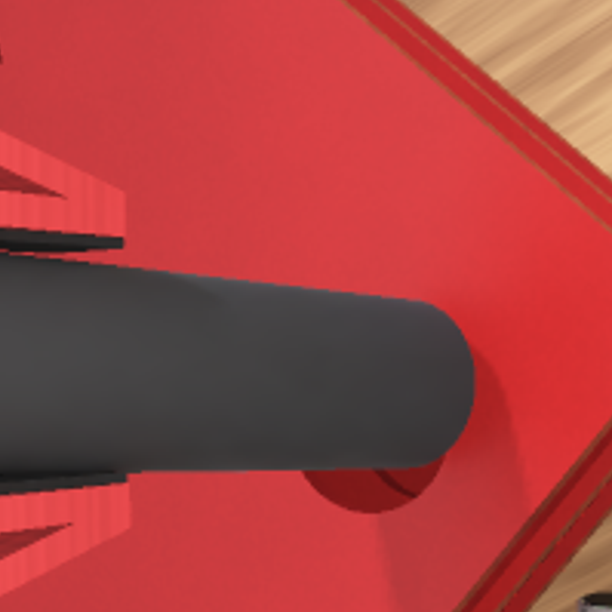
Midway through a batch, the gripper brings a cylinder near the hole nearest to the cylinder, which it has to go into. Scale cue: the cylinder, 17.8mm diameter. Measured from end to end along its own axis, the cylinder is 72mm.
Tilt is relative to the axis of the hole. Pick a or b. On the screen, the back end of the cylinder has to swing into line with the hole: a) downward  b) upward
a
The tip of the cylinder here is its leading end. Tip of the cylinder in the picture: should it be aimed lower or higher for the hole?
higher
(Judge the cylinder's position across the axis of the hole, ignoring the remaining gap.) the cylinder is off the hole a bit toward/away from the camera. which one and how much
toward, 6.3 mm
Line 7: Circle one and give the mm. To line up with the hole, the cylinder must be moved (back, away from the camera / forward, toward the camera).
Back, away from the camera, 6.3 mm
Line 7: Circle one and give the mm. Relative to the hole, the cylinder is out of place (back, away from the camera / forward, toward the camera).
Forward, toward the camera, 6.3 mm
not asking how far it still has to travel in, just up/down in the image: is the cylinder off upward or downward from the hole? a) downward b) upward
b
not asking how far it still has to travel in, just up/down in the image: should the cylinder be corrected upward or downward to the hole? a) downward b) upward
a
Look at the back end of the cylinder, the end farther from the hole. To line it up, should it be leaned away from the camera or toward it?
Toward it
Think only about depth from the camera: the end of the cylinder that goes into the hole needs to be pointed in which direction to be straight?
Away from the camera
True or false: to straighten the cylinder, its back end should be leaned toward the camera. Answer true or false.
true
